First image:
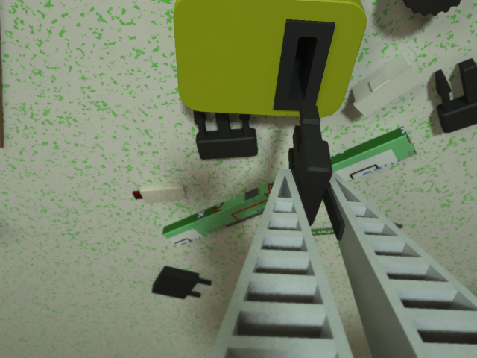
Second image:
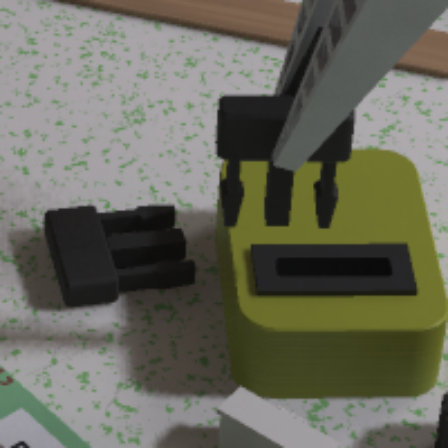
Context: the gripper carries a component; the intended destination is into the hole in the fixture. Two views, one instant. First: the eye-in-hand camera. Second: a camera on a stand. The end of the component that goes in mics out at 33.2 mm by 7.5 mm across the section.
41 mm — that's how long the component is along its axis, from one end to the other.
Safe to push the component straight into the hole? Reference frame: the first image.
No. Move the component 3.4 mm right and 18.0 mm towards the camera. Then guide it straight in.
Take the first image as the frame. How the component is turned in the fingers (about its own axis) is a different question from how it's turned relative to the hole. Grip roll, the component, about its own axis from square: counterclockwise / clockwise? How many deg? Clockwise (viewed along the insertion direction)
0.0 degrees
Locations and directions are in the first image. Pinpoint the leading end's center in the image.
(301,130)
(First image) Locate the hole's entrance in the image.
(301,71)
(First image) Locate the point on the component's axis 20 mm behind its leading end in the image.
(305,162)
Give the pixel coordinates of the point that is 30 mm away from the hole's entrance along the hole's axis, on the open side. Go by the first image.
(307,113)
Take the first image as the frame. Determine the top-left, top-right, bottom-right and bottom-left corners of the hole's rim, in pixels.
(298,36), (317,37), (304,101), (287,100)
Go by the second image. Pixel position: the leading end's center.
(276,219)
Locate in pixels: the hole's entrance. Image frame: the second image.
(333,266)
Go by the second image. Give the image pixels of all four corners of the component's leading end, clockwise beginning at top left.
(223,209), (327,211), (329,228), (224,226)
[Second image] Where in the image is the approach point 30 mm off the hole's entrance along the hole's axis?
(342,188)
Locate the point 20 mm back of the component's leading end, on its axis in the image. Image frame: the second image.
(281,164)
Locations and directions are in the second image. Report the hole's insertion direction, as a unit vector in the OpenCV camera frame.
[0.01, 0.79, 0.62]
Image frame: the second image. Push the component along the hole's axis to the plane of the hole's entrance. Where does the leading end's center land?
(271,270)
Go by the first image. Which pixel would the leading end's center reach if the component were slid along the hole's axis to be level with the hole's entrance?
(298,103)
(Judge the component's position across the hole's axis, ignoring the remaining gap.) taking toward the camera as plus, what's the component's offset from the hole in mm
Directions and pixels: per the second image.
+4.8 mm
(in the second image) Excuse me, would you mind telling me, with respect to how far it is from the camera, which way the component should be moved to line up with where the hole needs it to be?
Farther from the camera
